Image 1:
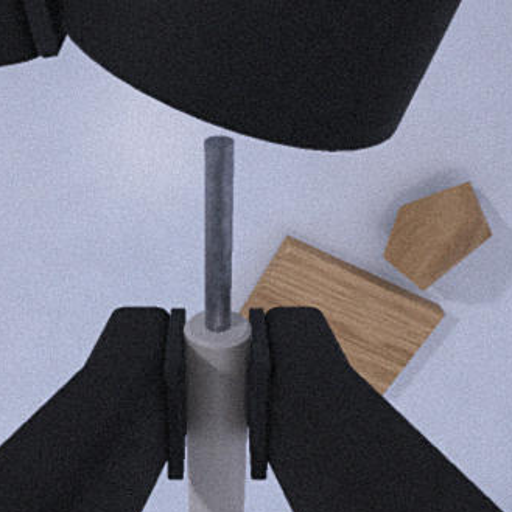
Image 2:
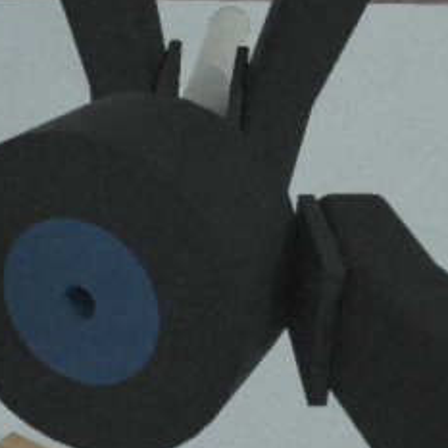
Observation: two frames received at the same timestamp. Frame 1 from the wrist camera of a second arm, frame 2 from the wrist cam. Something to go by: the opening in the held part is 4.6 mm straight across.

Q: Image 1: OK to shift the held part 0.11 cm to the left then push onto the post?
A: No. Swing the held part's back end 18° to the left, pivoting on its leading end. Then make that move, and push it straight on.
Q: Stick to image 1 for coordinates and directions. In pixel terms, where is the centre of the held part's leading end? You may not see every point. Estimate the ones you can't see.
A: (229, 61)
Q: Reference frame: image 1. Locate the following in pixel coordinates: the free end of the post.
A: (219, 141)
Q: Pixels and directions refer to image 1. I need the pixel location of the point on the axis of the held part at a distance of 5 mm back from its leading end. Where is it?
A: (244, 17)
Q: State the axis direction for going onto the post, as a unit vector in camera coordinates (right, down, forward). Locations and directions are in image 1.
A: [-0.01, 0.79, 0.62]
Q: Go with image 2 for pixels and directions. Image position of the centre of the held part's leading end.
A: (158, 242)
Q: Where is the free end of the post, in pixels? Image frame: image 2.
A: (174, 214)
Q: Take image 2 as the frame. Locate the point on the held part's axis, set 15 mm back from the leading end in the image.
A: (104, 283)
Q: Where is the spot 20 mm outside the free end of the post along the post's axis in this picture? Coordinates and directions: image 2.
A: (155, 279)
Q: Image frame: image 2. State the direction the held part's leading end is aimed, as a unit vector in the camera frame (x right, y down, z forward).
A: [0.45, -0.36, 0.82]
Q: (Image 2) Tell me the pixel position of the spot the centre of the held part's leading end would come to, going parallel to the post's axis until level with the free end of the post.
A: (166, 214)
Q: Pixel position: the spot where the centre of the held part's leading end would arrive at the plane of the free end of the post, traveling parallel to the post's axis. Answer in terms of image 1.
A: (228, 141)
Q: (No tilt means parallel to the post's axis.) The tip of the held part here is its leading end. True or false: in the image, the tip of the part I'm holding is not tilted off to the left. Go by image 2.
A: True
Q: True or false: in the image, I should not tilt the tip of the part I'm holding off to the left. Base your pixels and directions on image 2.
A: False
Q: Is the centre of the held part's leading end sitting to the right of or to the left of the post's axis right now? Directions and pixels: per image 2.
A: Left
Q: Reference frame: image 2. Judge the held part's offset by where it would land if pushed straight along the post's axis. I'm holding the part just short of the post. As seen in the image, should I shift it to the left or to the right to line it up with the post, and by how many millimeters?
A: To the right, 1.0 mm
